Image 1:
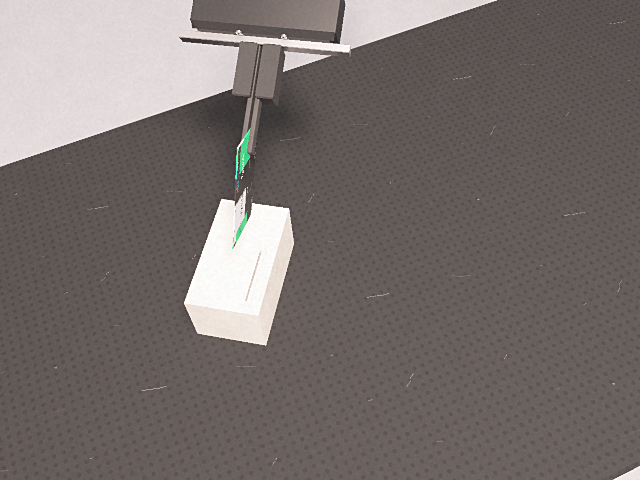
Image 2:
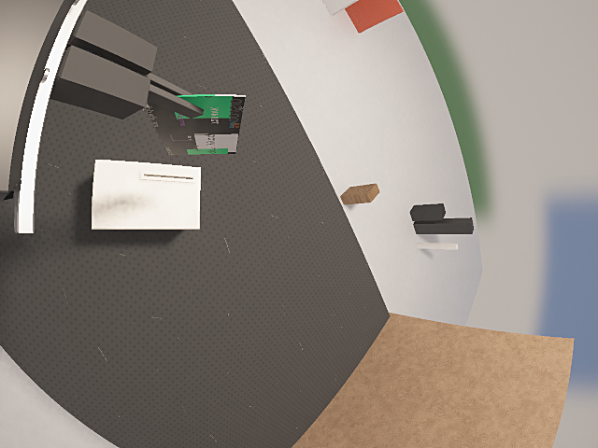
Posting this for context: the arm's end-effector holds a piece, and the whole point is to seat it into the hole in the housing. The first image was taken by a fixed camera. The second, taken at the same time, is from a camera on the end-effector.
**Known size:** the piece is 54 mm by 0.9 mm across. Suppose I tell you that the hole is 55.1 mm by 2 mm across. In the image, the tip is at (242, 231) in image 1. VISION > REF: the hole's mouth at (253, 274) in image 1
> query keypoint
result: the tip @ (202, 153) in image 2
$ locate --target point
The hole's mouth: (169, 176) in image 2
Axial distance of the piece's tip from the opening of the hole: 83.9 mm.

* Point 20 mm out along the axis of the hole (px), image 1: (250, 263)
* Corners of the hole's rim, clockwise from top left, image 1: (259, 250), (261, 250), (246, 300), (244, 300)
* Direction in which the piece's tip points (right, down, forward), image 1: [-0.11, 0.83, 0.55]
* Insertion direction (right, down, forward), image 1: [0.05, 0.56, 0.83]
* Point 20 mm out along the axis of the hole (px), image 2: (173, 173)
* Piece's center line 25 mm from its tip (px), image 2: (200, 141)
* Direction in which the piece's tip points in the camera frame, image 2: [-0.27, 0.09, 0.96]
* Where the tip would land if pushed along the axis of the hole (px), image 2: (177, 173)
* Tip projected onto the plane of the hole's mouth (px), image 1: (255, 283)
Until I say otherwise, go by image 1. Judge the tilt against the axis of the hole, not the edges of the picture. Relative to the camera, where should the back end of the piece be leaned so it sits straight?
Toward the camera
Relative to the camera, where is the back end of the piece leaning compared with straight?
Away from the camera
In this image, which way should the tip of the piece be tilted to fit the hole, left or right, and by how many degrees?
Right, 14 degrees
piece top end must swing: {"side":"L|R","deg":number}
{"side":"L","deg":14}
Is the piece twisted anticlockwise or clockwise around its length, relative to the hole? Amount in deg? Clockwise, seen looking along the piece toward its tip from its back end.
1° anticlockwise
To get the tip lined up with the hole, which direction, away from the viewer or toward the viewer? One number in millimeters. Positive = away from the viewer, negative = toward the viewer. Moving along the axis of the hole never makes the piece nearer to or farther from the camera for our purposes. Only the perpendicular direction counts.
9.8
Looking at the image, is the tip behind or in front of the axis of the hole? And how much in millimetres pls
9.8 mm in front
